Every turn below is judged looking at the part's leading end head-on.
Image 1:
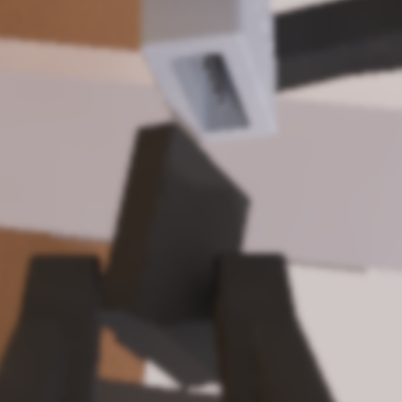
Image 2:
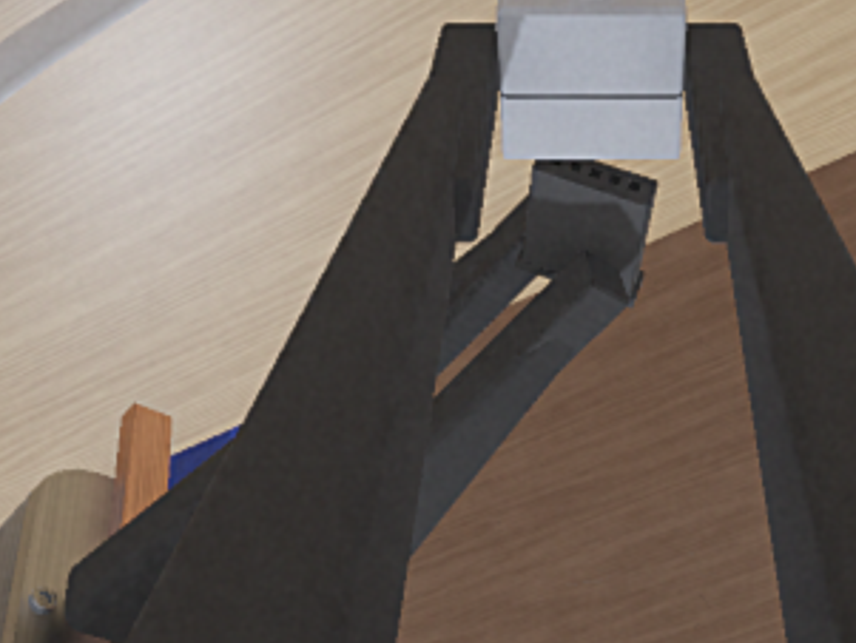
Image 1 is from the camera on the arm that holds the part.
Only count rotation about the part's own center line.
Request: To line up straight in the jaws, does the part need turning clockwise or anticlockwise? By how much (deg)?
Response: Anticlockwise, 31°
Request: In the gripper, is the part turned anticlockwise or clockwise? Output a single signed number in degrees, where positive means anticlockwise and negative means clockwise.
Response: -31
